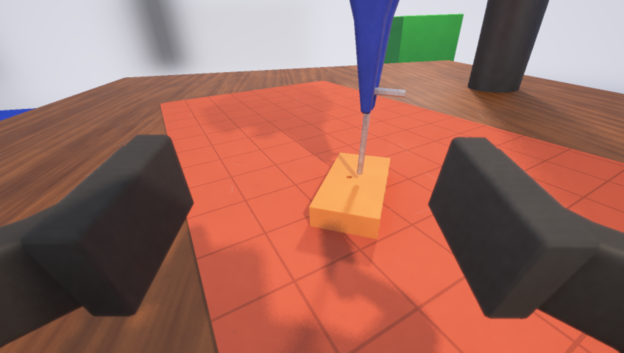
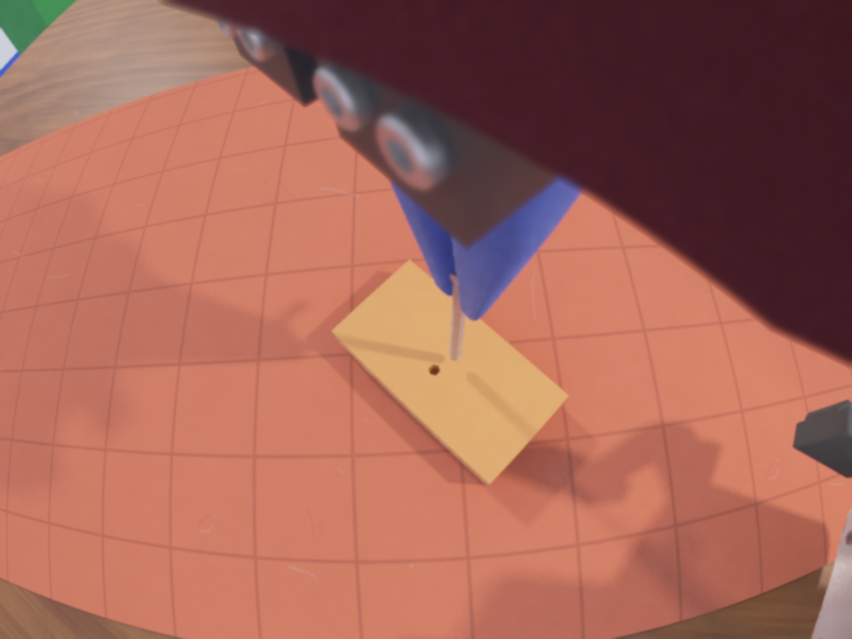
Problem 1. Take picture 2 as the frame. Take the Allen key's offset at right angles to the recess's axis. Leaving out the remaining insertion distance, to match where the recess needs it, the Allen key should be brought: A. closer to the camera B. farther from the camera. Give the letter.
A
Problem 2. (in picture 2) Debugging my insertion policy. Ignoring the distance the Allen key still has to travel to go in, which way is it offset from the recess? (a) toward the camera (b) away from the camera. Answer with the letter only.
b
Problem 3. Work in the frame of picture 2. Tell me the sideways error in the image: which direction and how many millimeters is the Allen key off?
Right, 7 mm
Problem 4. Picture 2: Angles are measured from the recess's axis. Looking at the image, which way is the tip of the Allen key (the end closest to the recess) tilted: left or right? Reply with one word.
left
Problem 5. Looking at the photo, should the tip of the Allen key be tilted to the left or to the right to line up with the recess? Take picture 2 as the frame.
To the right.
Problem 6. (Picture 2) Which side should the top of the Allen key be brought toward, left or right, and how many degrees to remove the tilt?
Left, 2.2°
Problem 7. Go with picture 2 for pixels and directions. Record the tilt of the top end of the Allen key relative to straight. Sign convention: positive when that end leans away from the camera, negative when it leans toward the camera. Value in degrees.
1.8°
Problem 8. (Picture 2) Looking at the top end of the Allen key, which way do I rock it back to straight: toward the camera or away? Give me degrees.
Toward the camera, 1.8°
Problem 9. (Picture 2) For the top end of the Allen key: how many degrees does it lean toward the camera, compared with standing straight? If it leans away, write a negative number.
-1.8°
